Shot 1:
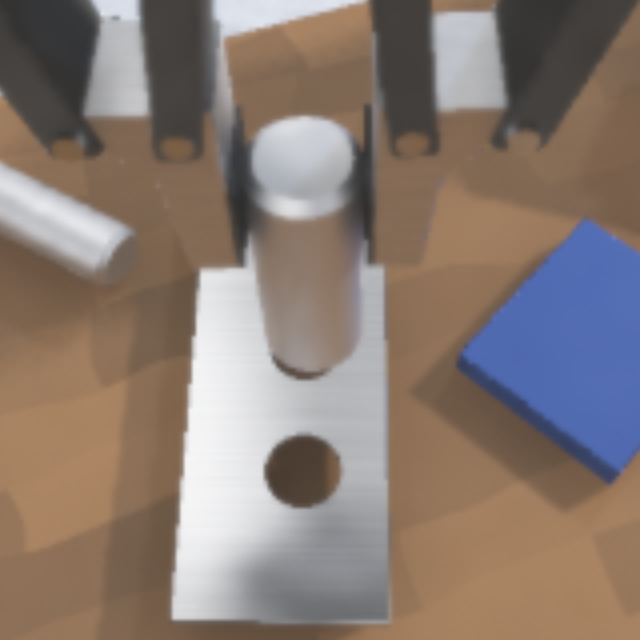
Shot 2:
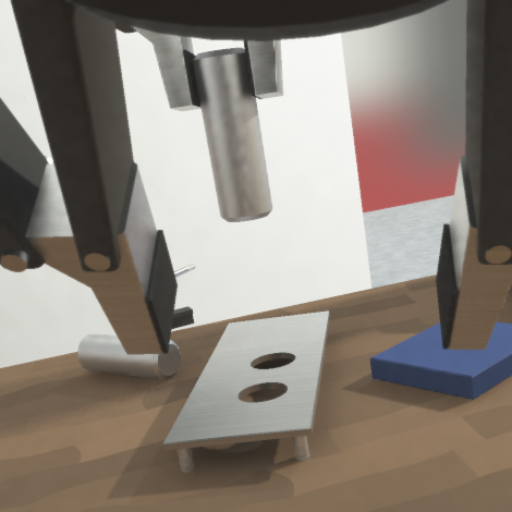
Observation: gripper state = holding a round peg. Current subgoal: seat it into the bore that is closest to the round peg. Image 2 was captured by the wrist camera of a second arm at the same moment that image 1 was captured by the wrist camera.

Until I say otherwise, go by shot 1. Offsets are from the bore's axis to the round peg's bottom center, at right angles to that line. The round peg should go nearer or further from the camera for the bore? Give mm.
Nearer, 4.8 mm.
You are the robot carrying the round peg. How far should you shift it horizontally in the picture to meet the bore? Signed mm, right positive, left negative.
-6.0 mm
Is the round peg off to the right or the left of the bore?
It's off to the right.
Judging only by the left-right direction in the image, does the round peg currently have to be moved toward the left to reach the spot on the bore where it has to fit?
Yes
